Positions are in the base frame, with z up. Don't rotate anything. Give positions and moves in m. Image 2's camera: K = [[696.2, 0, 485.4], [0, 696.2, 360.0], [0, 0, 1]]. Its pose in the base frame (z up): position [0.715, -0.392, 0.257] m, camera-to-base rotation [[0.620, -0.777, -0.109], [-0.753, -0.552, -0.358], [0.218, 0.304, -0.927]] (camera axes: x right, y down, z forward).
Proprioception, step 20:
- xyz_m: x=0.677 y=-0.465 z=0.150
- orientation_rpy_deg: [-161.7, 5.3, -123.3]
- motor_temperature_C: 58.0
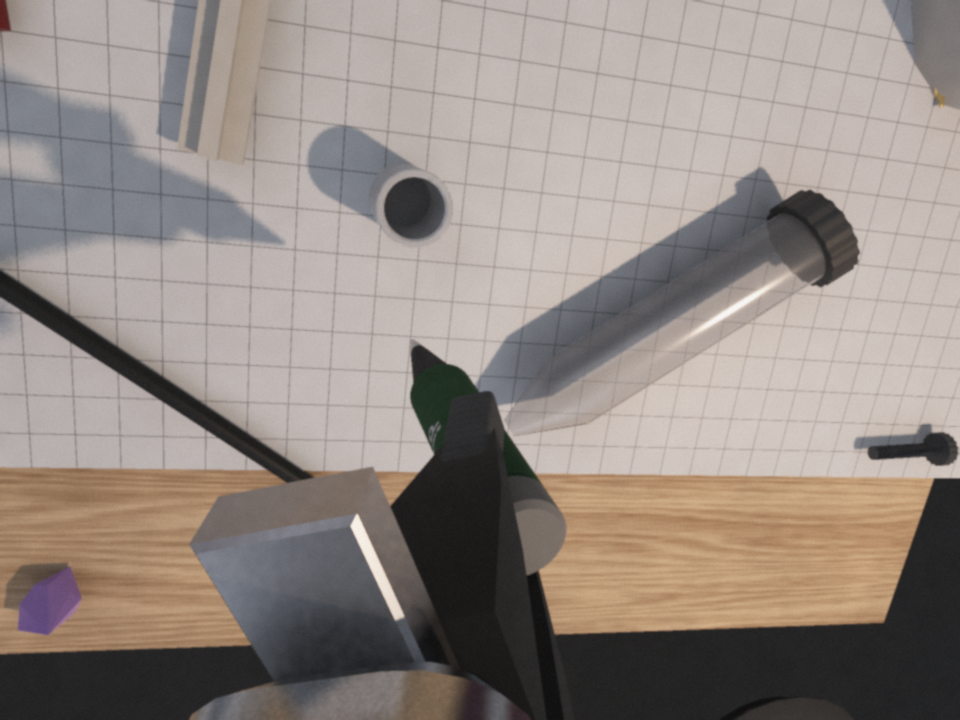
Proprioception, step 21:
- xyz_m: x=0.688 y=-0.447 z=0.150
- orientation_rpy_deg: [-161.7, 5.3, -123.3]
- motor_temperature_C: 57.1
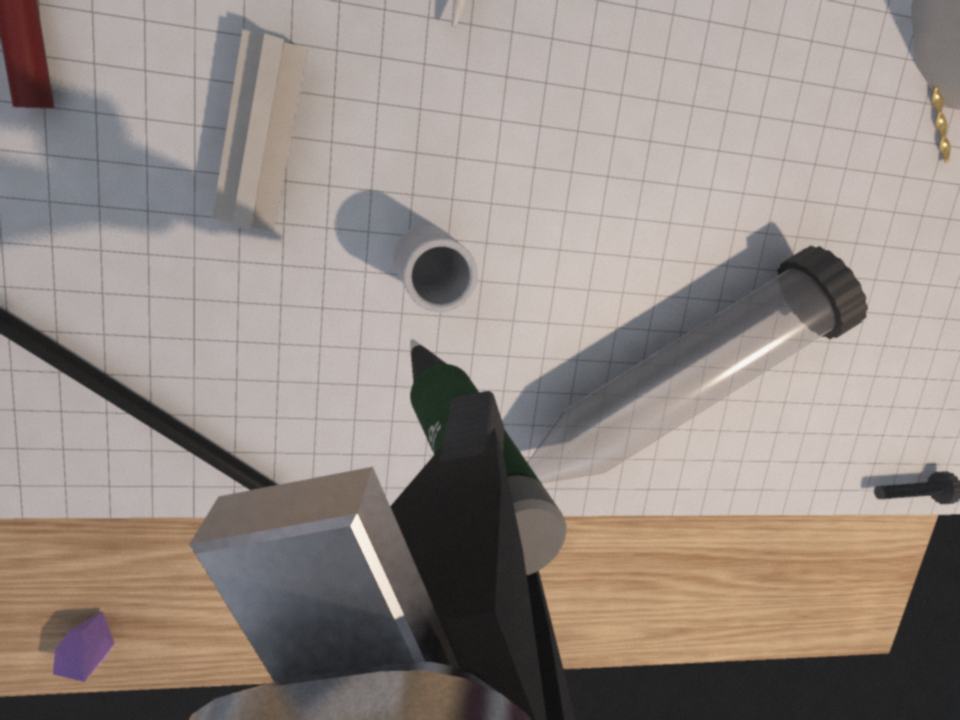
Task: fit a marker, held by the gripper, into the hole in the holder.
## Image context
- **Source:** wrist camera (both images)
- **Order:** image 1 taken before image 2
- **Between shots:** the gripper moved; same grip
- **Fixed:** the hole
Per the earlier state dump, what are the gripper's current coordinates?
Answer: x=0.688 y=-0.447 z=0.150
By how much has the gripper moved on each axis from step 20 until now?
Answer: x=0.011 y=0.018 z=0.000
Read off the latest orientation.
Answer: [-161.7, 5.3, -123.3]
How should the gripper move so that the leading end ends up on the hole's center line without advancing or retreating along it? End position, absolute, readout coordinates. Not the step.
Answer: x=0.705 y=-0.449 z=0.150
